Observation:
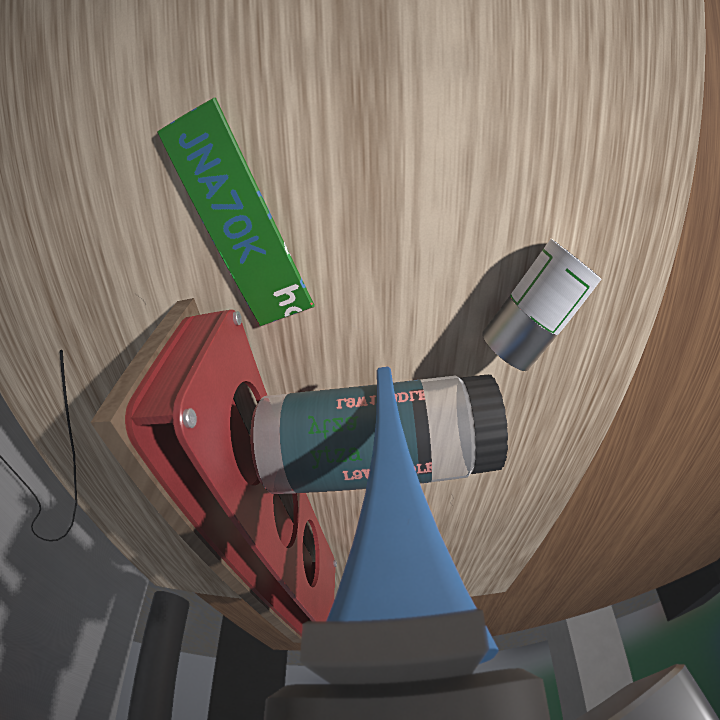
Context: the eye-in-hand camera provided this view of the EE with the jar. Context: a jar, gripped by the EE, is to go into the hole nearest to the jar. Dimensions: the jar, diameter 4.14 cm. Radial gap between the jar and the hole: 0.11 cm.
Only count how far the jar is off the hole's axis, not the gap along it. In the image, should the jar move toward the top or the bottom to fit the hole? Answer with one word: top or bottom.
top
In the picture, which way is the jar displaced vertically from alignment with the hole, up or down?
Down
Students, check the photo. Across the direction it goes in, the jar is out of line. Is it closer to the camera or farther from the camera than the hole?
Farther
